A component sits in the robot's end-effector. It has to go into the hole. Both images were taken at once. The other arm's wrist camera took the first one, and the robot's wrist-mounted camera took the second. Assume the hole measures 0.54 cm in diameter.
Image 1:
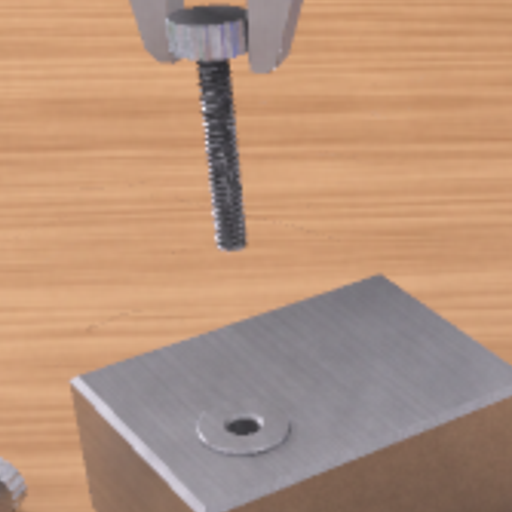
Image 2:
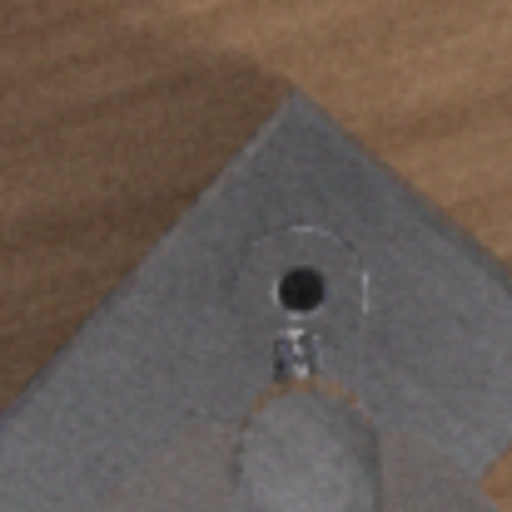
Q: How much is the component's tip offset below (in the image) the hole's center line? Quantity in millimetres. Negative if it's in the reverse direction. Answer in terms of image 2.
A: 0.9

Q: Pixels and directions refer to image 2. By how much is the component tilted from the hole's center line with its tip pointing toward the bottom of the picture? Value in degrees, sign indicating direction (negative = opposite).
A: -4

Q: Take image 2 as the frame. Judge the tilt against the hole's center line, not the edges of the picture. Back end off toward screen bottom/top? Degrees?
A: Toward screen bottom, 4°

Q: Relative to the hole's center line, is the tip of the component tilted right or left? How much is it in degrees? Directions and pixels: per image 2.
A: left, 3 degrees
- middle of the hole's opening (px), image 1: [243, 423]
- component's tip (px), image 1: [231, 246]
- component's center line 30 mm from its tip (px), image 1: [211, 44]
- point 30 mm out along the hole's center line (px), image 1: [230, 263]
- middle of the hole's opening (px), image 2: [300, 292]
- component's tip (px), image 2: [295, 350]
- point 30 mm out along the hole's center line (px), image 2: [297, 338]
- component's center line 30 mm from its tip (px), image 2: [306, 441]
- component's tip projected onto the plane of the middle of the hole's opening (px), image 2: [299, 300]
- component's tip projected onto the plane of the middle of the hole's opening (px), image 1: [246, 420]
